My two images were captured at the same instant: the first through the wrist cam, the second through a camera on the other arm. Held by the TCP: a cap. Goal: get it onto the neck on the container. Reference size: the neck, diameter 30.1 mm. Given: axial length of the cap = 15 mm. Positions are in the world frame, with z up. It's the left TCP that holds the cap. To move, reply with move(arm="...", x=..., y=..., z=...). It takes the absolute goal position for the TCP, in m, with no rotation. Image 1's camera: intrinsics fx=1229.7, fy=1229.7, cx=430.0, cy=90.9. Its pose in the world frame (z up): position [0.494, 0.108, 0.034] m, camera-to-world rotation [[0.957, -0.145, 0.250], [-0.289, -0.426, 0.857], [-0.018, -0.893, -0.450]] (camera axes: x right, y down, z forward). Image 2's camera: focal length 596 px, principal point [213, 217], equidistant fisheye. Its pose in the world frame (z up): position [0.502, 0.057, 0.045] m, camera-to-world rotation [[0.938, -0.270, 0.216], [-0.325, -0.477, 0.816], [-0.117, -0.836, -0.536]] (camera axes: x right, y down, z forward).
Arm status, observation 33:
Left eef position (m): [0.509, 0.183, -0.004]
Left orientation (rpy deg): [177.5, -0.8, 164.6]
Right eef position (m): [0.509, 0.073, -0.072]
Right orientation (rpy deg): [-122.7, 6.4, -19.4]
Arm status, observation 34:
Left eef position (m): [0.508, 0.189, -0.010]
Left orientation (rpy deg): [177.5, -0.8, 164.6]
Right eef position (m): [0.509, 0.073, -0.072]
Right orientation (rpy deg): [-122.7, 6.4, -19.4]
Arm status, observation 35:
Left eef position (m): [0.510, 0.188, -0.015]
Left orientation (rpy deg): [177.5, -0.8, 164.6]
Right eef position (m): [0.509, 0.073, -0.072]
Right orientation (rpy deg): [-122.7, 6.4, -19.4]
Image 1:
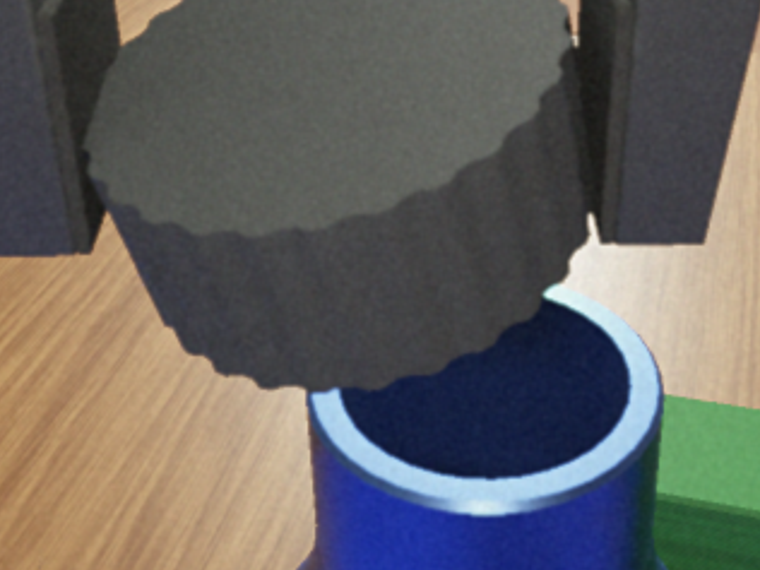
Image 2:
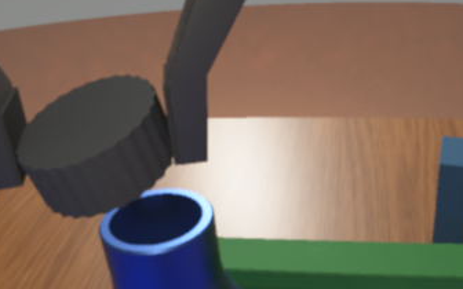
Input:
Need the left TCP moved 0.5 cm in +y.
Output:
move(arm="left", x=0.510, y=0.193, z=-0.015)
